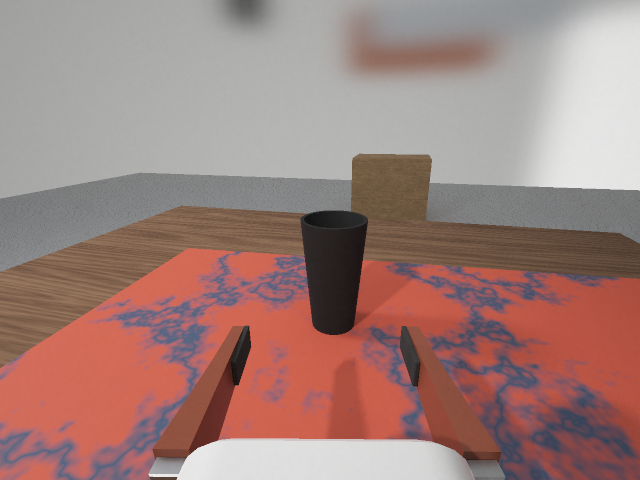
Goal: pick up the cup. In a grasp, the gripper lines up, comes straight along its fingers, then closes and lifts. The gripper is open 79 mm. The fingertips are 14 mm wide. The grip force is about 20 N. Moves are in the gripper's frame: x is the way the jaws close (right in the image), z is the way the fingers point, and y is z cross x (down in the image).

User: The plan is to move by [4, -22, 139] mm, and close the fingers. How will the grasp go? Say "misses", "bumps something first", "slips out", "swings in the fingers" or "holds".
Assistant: holds

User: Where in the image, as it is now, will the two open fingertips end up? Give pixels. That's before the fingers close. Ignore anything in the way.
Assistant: [286, 220] and [373, 220]

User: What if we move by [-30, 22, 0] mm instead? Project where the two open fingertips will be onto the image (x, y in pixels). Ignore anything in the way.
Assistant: [200, 368] and [342, 368]

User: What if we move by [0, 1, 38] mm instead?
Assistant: [263, 300] and [386, 300]
